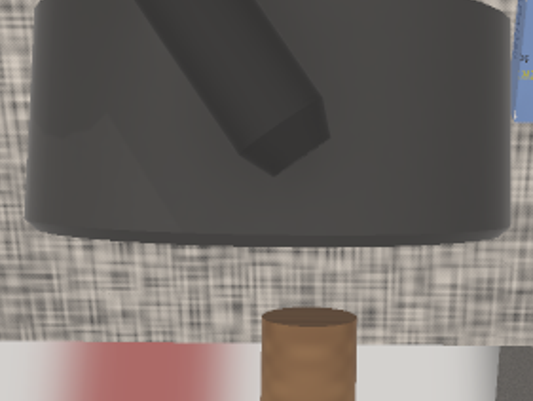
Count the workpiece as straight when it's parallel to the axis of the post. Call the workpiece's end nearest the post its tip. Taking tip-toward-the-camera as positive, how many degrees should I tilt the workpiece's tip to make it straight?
-2 degrees
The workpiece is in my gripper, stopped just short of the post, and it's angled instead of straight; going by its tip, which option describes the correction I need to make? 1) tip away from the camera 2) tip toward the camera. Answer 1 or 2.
1
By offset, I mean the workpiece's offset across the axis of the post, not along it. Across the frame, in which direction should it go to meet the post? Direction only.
right
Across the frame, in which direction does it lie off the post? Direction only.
left
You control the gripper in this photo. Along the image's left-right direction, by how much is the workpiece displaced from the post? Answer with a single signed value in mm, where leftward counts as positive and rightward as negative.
+3.3 mm
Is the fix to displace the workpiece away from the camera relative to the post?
Yes
